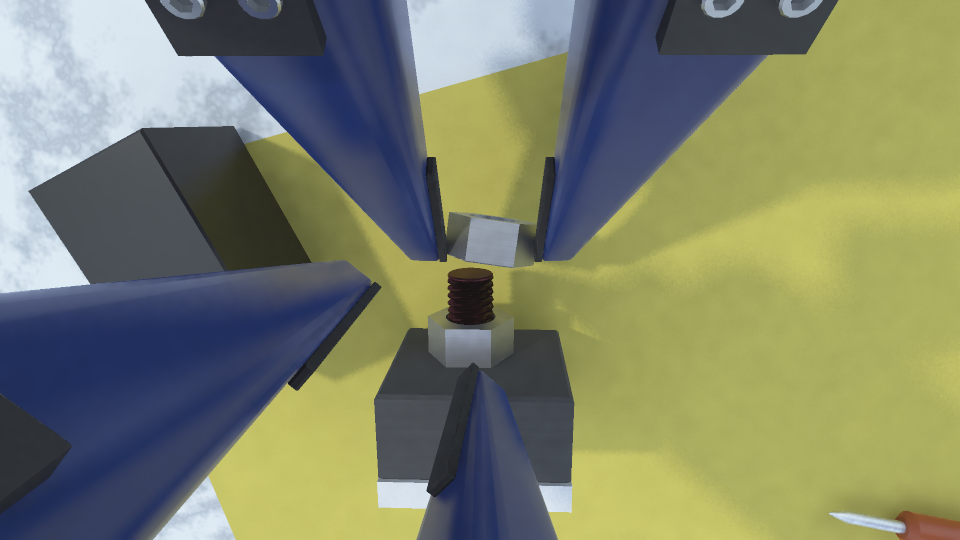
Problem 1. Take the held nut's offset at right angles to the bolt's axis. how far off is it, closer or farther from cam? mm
closer, 3.2 mm
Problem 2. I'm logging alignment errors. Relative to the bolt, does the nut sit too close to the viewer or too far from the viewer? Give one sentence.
It sits too close to the viewer.
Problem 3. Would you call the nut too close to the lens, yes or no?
Yes
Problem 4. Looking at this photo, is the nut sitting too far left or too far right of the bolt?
It's sitting too far right.
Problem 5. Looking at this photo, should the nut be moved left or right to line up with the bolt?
It should be moved left.
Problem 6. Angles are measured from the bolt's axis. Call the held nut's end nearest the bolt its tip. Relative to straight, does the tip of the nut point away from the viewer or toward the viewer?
toward
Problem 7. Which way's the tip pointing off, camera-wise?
Toward the camera.
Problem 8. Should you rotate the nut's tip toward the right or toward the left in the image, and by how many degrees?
Toward the right, 8°
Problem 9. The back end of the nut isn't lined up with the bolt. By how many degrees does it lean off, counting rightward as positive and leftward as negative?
+8°
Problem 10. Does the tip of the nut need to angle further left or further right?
Further right
